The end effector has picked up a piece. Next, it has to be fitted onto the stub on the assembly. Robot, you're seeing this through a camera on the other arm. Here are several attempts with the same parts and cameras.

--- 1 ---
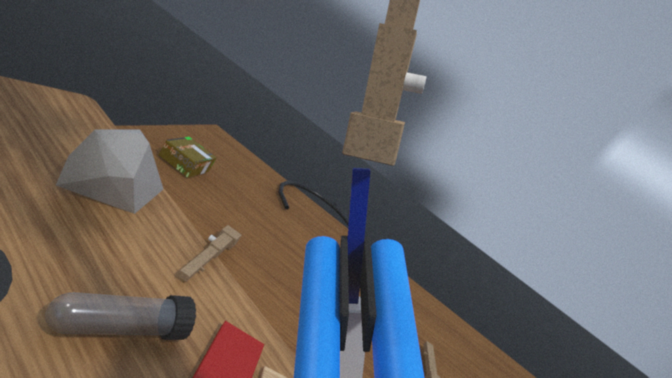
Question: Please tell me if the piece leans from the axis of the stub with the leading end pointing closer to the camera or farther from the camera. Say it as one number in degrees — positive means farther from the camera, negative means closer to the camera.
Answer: -8.9
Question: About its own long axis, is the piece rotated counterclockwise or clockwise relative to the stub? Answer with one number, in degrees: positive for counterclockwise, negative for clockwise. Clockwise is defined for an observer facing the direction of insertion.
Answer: -12.0
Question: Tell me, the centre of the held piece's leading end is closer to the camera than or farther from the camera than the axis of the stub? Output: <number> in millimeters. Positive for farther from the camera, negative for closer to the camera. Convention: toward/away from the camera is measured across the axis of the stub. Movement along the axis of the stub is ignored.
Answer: -1.4
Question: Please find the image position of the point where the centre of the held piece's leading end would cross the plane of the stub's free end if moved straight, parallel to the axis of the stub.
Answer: [368, 170]
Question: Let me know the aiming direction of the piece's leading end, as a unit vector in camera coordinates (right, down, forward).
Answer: [-0.20, 0.95, 0.25]

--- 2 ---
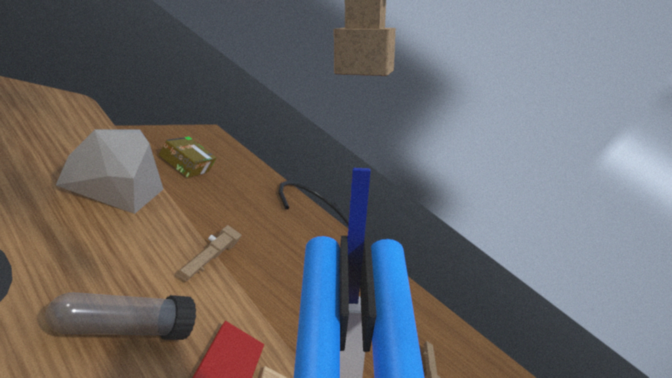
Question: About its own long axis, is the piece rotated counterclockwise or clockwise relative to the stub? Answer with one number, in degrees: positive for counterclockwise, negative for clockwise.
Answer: -16.3
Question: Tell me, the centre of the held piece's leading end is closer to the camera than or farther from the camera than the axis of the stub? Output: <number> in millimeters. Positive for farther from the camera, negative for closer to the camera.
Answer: 3.9
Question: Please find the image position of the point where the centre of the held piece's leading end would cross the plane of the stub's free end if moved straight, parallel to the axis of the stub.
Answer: [357, 163]
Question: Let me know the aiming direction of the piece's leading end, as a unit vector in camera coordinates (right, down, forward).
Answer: [0.01, 0.92, 0.39]

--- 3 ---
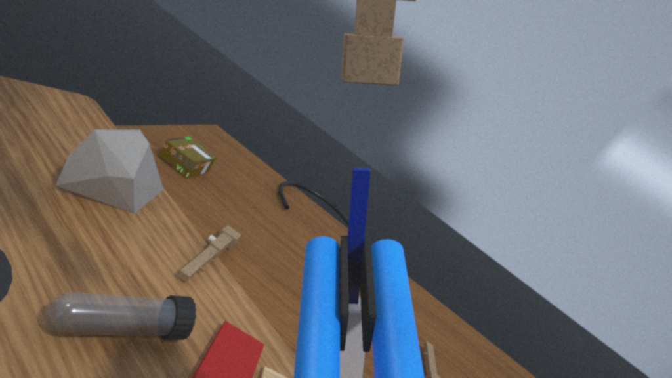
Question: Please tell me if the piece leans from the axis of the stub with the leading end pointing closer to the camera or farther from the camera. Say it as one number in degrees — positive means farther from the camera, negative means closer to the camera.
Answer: 0.0
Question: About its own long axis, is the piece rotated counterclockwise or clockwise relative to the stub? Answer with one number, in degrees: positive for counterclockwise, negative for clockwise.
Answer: 0.0
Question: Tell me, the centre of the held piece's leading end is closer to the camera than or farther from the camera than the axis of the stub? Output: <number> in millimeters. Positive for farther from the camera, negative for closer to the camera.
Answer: 0.0
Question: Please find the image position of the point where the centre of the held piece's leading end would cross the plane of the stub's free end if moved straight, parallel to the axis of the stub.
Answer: [361, 168]
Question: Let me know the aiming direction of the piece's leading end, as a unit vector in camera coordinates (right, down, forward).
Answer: [-0.05, 0.92, 0.39]

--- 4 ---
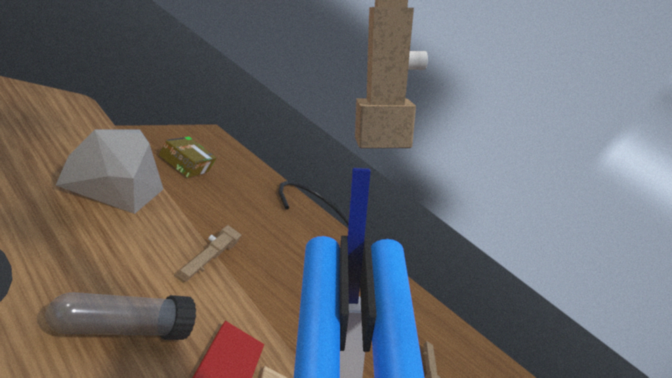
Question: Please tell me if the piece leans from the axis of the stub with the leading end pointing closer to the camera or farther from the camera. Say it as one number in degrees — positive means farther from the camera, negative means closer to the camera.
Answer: -0.1
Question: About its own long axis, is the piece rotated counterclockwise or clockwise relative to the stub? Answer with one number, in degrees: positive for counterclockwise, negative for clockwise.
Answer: 3.5
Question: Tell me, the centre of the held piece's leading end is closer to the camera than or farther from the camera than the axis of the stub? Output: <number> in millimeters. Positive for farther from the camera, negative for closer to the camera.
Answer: -0.5
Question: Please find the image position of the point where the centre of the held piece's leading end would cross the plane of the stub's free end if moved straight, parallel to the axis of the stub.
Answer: [379, 170]
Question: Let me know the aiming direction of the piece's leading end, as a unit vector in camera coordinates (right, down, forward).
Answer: [-0.02, 0.92, 0.38]

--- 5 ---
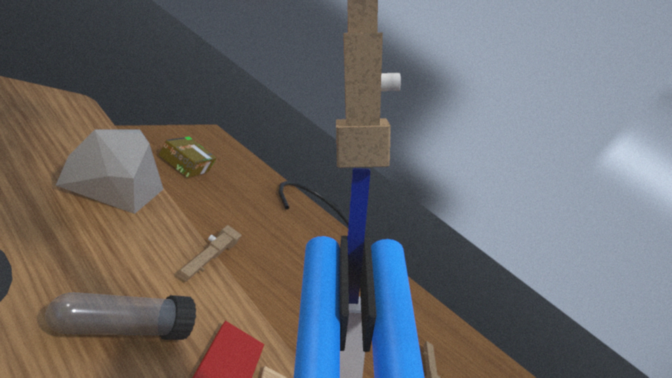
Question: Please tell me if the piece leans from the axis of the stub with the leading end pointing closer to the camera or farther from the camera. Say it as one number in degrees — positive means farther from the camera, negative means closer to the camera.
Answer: -1.7
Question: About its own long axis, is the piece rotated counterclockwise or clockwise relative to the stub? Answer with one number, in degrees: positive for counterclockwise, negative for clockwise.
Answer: -0.1
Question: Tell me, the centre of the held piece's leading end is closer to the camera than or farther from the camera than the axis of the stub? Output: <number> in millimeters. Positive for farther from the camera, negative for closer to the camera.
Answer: 0.0
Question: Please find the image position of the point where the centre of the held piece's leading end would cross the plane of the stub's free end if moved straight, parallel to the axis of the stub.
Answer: [361, 168]
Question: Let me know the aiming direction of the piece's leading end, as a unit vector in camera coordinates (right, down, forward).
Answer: [0.02, 0.94, 0.35]

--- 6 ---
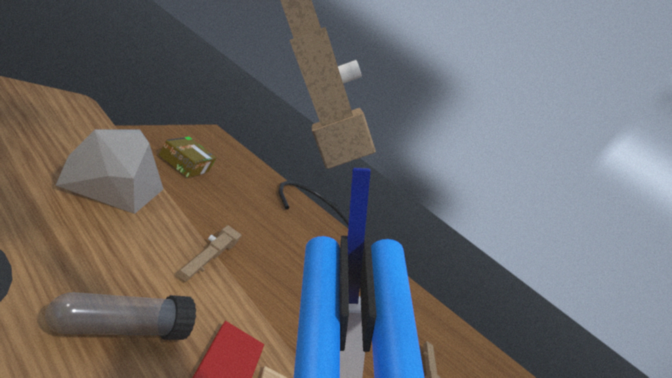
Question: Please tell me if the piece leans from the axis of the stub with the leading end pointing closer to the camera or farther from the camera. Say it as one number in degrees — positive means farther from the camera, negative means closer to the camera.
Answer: -1.7
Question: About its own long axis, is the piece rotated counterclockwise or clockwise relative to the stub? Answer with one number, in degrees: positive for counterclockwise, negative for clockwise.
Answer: 3.0
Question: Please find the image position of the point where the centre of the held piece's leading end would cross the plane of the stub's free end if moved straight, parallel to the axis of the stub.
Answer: [348, 167]
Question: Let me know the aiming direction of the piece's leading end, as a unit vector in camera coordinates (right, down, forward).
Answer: [0.32, 0.89, 0.32]

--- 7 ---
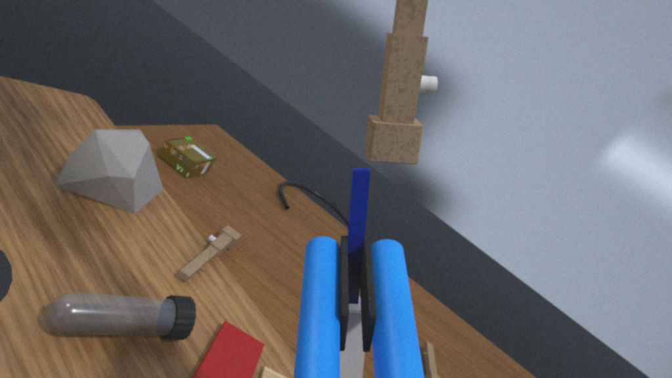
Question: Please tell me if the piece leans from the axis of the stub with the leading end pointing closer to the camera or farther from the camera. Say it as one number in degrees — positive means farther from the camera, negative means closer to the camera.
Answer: -1.6
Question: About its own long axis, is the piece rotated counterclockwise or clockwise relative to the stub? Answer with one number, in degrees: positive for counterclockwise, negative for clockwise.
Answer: 3.1
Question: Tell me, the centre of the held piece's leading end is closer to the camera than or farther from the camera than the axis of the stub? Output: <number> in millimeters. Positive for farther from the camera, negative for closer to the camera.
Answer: 7.0
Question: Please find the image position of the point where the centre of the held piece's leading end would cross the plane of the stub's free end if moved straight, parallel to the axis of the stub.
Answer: [389, 163]
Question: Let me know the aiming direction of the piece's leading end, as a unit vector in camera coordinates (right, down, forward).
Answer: [-0.09, 0.93, 0.36]

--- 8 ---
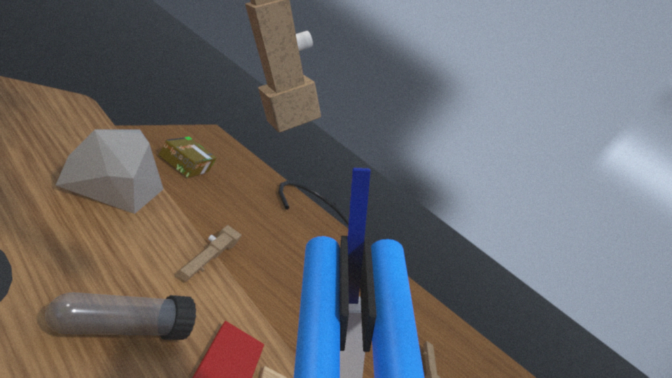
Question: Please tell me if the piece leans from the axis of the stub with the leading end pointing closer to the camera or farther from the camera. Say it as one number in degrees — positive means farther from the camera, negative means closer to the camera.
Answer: 12.7
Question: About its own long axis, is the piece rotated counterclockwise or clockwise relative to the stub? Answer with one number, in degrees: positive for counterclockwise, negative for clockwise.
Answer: 26.5
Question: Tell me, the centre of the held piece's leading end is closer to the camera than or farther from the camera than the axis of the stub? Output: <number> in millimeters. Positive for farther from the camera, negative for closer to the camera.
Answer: 15.7
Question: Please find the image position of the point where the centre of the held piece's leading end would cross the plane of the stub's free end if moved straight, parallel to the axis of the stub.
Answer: [293, 149]
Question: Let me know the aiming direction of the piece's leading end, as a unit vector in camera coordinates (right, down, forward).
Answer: [0.15, 0.81, 0.57]
